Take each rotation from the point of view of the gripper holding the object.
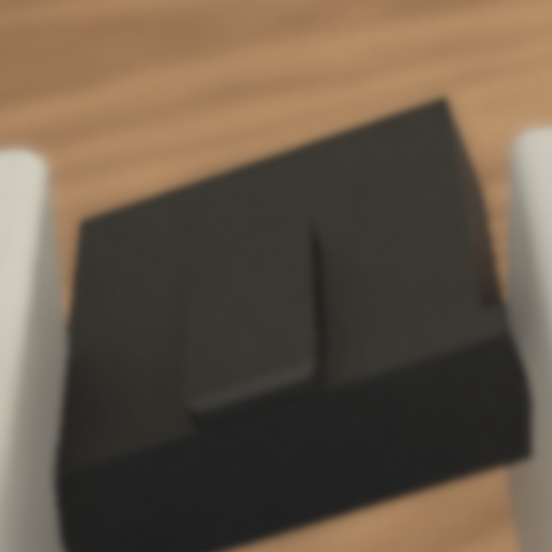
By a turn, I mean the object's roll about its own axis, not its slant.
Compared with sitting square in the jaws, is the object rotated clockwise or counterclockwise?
counterclockwise

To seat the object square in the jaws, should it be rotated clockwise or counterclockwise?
clockwise

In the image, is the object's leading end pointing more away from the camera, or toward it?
away
